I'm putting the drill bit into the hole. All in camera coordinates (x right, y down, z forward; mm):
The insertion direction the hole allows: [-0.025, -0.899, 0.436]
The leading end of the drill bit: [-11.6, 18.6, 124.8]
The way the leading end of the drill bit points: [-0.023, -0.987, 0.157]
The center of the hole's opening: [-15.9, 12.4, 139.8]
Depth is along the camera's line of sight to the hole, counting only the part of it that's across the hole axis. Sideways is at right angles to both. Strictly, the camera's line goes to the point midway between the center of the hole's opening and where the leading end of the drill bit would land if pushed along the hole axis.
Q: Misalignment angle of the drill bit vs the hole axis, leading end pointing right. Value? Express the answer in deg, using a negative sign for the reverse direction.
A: -2

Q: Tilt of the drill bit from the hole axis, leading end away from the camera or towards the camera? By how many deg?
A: Towards, 17 deg

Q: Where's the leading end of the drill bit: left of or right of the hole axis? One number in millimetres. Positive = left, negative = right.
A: -3

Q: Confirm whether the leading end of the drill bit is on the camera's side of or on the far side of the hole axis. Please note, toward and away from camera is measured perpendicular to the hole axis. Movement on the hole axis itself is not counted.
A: Camera's side
